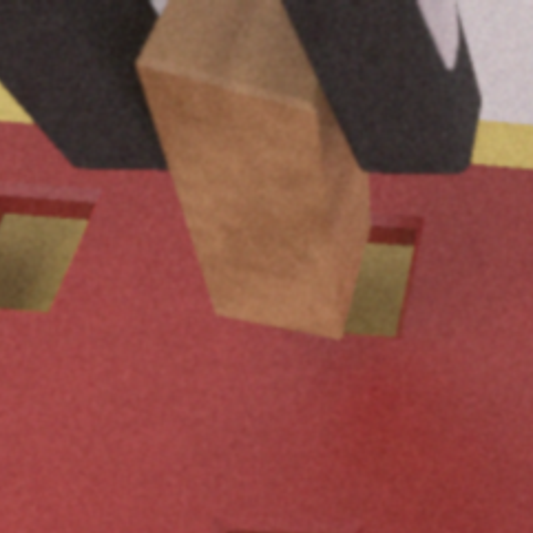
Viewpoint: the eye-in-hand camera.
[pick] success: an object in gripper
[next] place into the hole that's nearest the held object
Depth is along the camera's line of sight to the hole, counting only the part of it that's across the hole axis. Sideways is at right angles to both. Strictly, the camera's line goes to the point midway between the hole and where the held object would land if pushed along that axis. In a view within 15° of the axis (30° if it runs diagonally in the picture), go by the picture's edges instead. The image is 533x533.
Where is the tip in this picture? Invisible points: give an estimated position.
[298, 270]
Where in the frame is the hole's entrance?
[351, 270]
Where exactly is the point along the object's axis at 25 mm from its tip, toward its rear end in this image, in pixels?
[258, 28]
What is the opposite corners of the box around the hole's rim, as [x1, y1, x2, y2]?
[280, 213, 415, 330]
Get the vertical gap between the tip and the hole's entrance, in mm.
11 mm
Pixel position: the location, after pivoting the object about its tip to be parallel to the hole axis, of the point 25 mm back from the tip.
[169, 15]
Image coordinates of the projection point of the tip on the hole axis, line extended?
[319, 193]
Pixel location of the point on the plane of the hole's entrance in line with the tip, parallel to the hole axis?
[334, 341]
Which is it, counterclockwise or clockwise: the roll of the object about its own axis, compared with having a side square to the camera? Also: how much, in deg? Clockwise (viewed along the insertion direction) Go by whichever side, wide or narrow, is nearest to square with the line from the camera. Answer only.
clockwise, 19°
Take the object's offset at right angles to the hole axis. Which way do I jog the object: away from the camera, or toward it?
away
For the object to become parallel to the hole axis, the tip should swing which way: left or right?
right
